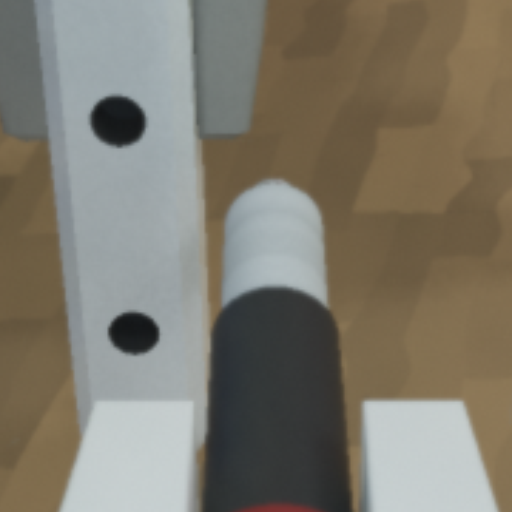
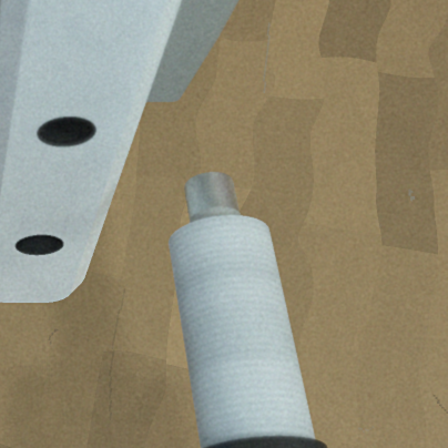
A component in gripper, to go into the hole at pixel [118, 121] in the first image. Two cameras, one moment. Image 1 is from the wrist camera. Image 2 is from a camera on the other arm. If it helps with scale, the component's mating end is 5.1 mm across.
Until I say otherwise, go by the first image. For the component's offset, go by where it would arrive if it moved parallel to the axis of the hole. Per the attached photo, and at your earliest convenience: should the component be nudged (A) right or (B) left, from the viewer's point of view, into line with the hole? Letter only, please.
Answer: B
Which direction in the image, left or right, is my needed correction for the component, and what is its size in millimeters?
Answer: Left, 17 mm
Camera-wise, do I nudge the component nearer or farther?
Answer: nearer
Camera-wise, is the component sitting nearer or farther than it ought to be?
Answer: farther
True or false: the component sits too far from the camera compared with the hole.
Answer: True
